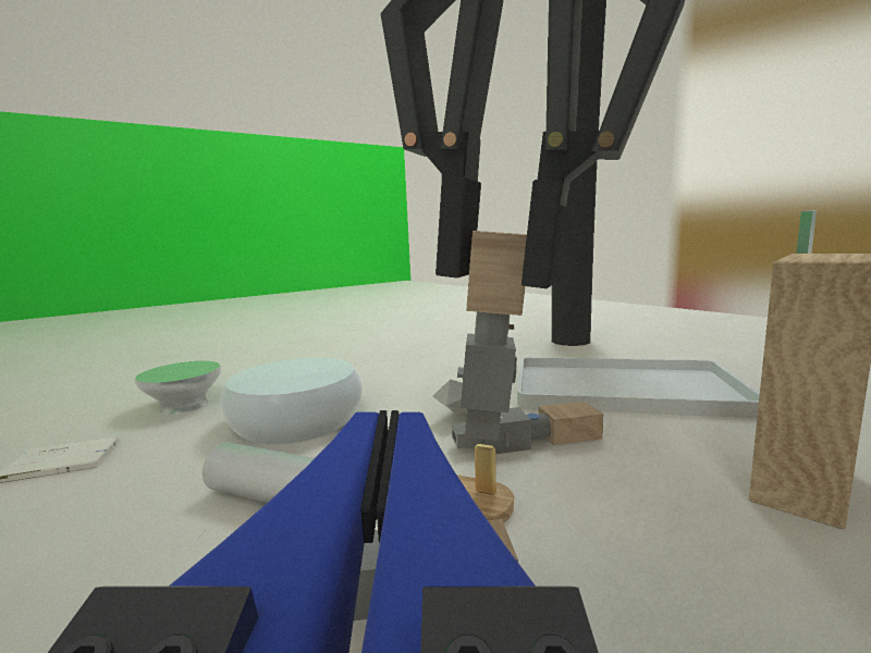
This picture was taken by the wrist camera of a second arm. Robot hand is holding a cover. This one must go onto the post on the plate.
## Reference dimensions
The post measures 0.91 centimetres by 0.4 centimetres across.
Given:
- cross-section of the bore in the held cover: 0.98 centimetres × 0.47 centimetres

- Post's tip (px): (484, 445)
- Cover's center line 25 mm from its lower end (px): (486, 376)
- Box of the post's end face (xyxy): [476, 444, 493, 447]
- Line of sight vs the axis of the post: 64°
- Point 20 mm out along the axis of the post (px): (483, 401)
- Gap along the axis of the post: 7.1 mm
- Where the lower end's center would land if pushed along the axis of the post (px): (481, 450)
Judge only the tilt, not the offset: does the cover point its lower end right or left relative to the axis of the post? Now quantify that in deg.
Left, 6°
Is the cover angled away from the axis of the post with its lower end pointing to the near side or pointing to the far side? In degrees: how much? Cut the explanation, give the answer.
Far side, 2°
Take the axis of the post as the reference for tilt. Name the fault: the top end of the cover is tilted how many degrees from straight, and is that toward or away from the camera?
2 degrees toward the camera
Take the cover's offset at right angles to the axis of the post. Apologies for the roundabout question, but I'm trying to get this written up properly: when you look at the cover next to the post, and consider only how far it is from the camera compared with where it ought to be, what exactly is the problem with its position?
It's too close to the camera
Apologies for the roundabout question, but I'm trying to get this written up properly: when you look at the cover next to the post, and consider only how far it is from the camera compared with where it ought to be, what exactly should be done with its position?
Move it farther from the camera
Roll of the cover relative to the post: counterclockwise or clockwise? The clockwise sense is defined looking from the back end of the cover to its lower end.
Counterclockwise
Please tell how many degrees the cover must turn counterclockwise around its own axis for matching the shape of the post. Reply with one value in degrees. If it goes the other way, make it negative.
-17
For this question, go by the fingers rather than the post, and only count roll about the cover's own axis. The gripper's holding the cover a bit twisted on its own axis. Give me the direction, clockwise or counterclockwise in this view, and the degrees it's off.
Counterclockwise, 17°
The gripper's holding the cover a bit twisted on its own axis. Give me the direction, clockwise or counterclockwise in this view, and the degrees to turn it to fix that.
Clockwise, 17°
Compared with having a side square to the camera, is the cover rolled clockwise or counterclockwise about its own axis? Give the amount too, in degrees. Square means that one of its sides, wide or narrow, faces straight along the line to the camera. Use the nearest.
Counterclockwise, 2°
